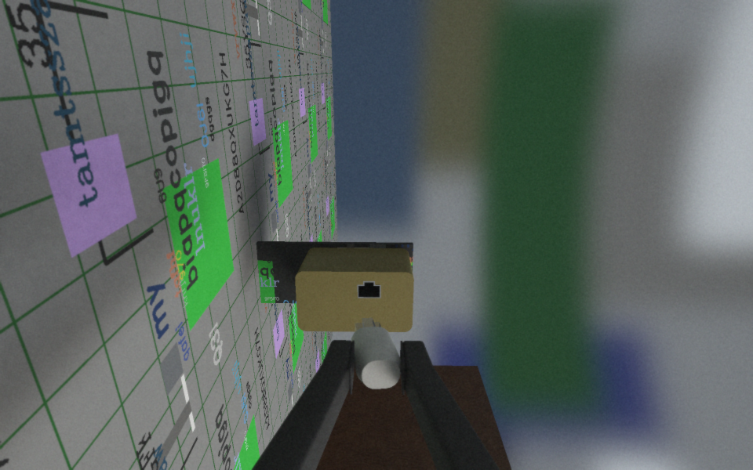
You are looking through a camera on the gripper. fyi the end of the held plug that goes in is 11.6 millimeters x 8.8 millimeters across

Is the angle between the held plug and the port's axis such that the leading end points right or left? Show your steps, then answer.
Leading end at [367, 328]
30 mm back along its center line: [375, 356]
If it were straight, that would be at [365, 366]
The difference has a component of 9.9 px right
At about 2.46 px/mm, that's 9.9 / 2.46 = 4.0 mm
Its tail end leans asin(4.0 / 30) = 8° that way, so its leading end points left
=> left

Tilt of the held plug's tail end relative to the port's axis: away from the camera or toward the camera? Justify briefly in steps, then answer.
If it were straight, the held plug would be seen about 30° from end-on
It's seen about 22° from end-on
Its tail end leans 30 - 22 = 8° toward the camera, so its leading end points away from the camera
=> toward

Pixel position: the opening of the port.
[369, 291]

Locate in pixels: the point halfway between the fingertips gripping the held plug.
[377, 353]

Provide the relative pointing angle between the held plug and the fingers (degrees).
12

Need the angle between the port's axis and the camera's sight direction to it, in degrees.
25

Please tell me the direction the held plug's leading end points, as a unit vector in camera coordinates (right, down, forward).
[-0.14, -0.15, 0.98]

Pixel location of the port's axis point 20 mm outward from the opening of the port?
[368, 307]

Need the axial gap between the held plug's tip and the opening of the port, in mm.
39.8

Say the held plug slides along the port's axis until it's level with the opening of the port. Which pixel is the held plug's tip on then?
[369, 293]
